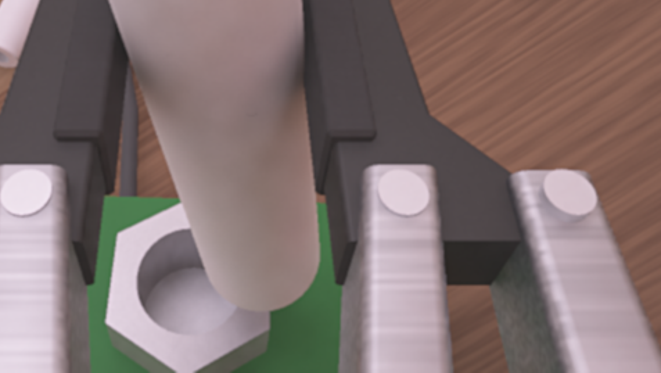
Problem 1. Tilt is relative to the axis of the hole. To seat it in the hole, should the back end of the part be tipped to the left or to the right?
right

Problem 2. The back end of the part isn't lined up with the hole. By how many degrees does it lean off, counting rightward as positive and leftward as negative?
-8°

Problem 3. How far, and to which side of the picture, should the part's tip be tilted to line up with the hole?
8° to the left

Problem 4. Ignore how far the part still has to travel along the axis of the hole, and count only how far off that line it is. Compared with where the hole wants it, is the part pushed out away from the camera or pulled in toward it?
Pulled in

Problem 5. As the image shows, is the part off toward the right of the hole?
Yes
